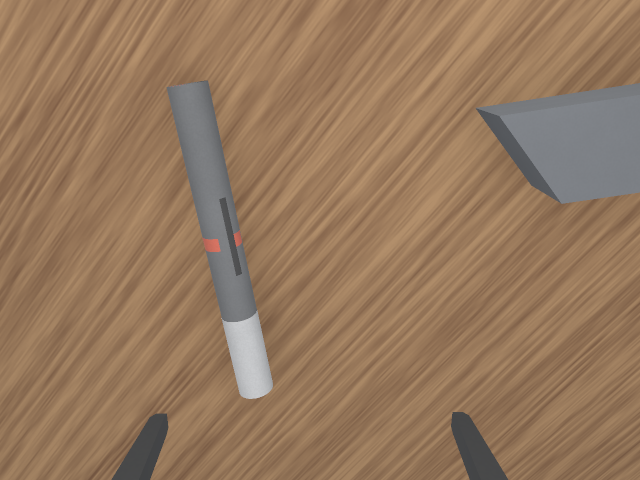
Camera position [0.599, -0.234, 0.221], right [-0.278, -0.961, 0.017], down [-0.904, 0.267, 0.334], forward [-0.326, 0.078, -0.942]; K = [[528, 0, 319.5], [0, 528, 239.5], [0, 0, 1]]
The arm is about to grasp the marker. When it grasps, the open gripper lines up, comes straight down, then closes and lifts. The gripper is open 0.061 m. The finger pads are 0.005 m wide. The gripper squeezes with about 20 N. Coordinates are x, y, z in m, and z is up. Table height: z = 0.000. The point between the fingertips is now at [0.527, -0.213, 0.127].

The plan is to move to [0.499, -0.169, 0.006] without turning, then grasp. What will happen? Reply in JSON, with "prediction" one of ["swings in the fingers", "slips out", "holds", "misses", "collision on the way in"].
{"prediction": "holds"}

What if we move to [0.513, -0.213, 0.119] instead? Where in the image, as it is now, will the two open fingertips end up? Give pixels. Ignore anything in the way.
[198, 449] and [454, 447]

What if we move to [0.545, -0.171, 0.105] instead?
[4, 347] and [251, 346]

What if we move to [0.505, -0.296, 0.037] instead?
[458, 257] and [619, 257]

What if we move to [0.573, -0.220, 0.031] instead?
[207, 136] and [378, 137]
